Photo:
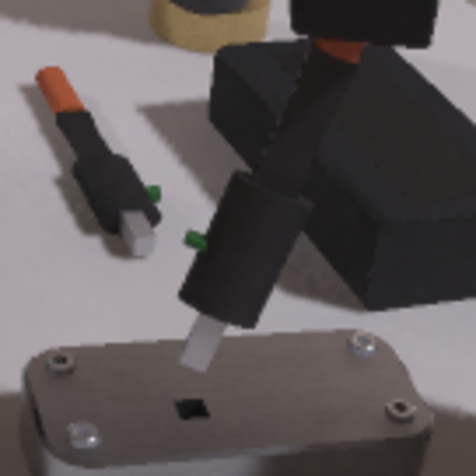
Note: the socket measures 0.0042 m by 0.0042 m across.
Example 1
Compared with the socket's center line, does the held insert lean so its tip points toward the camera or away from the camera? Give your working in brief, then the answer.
If it were straight, the held insert would be seen about 54° from end-on
It's seen about 68° from end-on
Its rear end leans 68 - 54 = 14° away from the camera, so its tip points toward the camera
Final answer: Toward
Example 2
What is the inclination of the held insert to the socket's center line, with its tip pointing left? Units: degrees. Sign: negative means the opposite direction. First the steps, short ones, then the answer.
Tip at (192, 362)
30 mm back along its center line: (284, 165)
If it were straight, that would be at (217, 168)
The difference has a component of 66.9 px right
At about 8.05 px/mm, that's 66.9 / 8.05 = 8.3 mm
Its rear end leans asin(8.3 / 30) = 16° that way, so its tip points left
Final answer: +16
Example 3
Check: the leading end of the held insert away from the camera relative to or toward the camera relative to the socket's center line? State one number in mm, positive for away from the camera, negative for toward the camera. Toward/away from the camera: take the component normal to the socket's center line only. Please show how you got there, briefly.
Tip at (192, 362), socket at (191, 408)
Gap along the axis ≈ 8.4 mm
Pushed straight in, it lands at (185, 411)
Its miss has a component of 3.7 px toward the camera
Scale that way ≈ 4.47 px/mm
Offset = 3.7 / 4.47 = 0.8 mm
Final answer: -0.8
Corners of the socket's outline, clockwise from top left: (173, 400), (202, 398), (210, 417), (180, 419)
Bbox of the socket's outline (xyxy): [173, 398, 210, 419]
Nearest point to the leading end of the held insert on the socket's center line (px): (198, 360)
